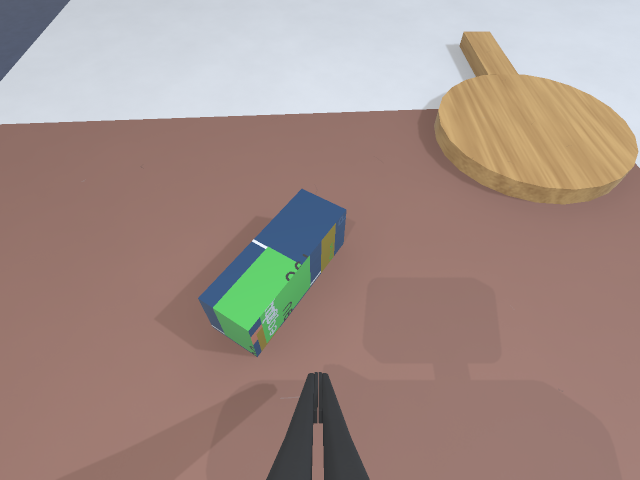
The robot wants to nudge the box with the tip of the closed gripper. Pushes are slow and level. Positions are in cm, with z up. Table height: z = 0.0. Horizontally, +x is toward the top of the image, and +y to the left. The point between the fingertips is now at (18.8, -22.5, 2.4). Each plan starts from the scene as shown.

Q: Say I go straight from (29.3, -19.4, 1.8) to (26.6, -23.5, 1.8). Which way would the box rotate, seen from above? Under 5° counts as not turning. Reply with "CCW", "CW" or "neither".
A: CW

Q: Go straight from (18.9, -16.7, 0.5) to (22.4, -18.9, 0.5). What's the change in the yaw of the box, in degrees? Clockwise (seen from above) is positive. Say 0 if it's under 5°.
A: 0

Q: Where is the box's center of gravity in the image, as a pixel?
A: (281, 267)

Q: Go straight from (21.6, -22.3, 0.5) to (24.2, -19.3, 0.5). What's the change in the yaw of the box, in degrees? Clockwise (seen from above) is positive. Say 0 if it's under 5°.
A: 27

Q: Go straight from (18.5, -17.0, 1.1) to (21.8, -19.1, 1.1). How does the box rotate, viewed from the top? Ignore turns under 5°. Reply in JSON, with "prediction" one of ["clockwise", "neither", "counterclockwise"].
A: {"prediction": "neither"}

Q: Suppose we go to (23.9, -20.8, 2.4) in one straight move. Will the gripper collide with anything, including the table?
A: Yes.

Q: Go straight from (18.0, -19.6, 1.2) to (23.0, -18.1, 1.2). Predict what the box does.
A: It slides, and turns clockwise by about 15° (seen from above).

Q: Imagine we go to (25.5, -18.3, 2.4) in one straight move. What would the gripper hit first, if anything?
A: The box

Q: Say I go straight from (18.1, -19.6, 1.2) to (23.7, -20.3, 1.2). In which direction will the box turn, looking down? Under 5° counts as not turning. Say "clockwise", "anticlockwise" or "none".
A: clockwise

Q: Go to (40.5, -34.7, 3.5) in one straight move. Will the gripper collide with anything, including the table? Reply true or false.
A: false
